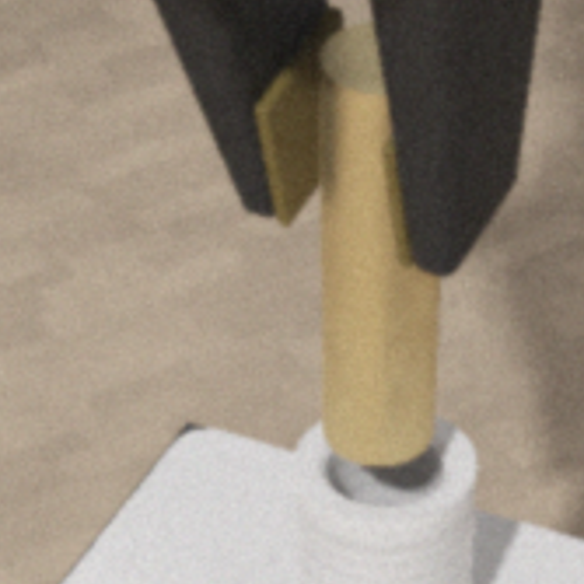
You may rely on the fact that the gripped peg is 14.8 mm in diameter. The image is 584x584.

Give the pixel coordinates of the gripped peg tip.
[377, 427]
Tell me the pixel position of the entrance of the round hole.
[385, 462]
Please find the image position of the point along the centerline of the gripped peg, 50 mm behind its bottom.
[384, 100]
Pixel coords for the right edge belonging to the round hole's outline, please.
[444, 463]
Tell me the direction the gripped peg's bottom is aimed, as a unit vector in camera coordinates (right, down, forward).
[0.01, 0.64, 0.76]
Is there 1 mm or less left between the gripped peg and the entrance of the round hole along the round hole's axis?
no
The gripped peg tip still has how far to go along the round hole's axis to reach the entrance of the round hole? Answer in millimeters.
8 mm
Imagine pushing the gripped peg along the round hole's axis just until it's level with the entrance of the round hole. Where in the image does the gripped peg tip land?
[377, 471]
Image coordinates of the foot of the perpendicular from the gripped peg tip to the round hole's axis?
[386, 418]
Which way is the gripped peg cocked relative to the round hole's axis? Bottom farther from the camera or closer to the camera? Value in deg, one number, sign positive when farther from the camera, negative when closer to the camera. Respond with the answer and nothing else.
2
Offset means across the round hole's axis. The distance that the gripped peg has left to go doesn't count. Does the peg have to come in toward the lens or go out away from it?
out
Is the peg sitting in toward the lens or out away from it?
in
